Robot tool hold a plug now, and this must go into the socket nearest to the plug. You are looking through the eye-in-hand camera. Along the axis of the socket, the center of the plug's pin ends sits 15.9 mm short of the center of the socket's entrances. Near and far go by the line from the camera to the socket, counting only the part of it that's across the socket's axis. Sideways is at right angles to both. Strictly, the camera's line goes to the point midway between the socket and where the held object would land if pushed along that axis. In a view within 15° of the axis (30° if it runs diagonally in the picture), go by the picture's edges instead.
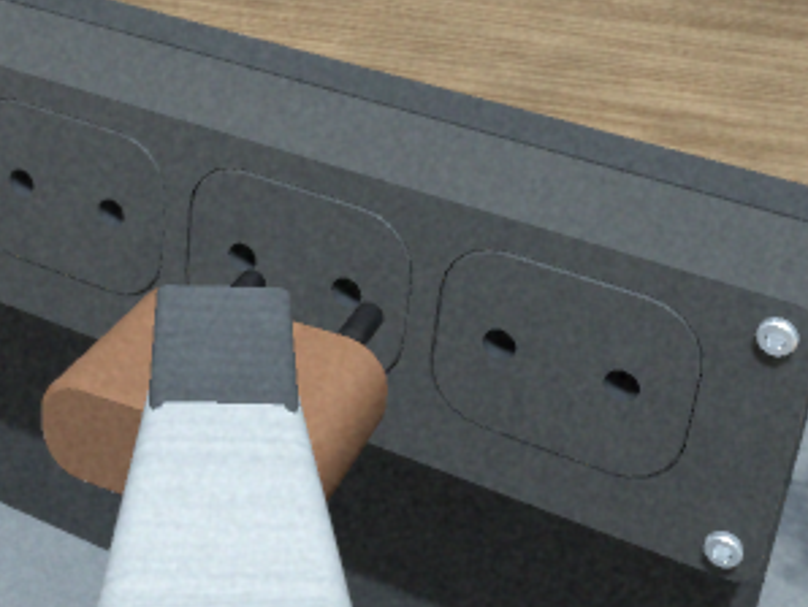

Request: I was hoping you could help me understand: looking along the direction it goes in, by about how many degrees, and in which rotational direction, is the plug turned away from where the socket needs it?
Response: 2° counterclockwise
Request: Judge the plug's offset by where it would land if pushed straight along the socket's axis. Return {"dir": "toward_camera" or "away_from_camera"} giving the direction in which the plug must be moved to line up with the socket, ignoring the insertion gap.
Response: {"dir": "away_from_camera"}
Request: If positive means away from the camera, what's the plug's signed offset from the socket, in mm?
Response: -11.9 mm
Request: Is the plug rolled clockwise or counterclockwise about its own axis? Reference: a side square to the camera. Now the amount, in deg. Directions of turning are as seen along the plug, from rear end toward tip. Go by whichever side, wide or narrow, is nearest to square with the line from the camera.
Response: 31 degrees counterclockwise
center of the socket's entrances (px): (293, 274)
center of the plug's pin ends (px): (311, 296)
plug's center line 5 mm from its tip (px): (298, 312)
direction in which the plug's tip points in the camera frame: [0.45, -0.32, 0.84]
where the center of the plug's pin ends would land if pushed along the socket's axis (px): (354, 251)
